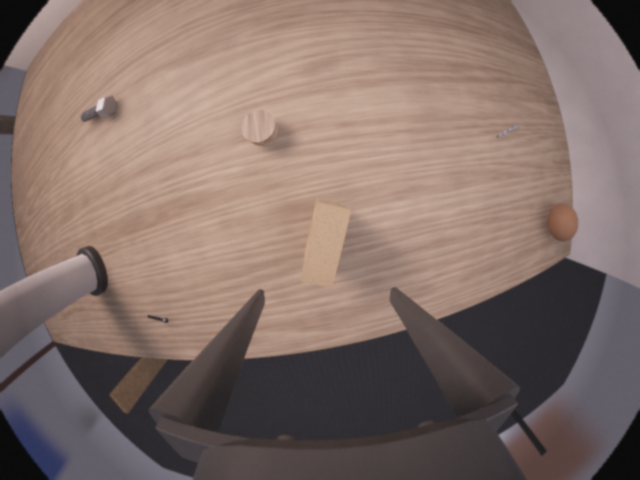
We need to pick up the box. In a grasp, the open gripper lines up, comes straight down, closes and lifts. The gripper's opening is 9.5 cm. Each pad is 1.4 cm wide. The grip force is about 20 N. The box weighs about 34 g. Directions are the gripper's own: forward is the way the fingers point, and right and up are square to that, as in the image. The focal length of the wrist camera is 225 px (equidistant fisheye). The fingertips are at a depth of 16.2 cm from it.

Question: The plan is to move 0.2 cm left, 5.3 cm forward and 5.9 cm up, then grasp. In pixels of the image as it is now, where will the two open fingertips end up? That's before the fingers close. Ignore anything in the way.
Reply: (270, 210) and (374, 210)

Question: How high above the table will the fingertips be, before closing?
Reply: 4.6 cm

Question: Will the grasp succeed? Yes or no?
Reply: Yes
